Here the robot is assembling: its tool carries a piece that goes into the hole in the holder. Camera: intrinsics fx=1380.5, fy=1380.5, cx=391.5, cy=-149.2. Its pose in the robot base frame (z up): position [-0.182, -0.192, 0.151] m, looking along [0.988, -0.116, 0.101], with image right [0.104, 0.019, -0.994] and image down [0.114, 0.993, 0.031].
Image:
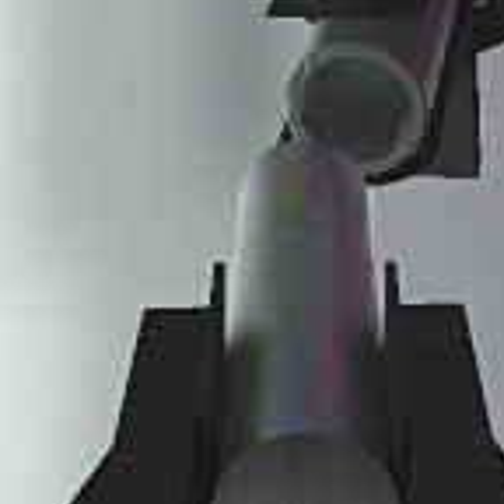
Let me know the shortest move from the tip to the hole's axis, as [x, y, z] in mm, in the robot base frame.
[-0.3, -0.4, -2.3]
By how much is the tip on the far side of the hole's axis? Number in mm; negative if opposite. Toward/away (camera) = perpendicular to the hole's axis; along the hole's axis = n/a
+1
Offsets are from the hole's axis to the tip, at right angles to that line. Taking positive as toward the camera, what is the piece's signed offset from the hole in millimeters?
-1 mm
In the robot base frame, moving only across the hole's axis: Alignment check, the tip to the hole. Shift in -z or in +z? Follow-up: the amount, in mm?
-z, 2 mm
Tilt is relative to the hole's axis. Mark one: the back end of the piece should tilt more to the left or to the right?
left
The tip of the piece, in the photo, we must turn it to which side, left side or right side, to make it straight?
right
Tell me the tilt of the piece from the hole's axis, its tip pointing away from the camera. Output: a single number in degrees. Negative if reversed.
+6
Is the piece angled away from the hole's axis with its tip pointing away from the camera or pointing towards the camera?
away
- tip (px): (303, 198)
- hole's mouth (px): (355, 110)
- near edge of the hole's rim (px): (373, 61)
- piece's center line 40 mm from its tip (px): (304, 454)
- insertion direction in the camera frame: [0.14, -0.27, 0.95]
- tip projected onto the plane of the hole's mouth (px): (336, 114)
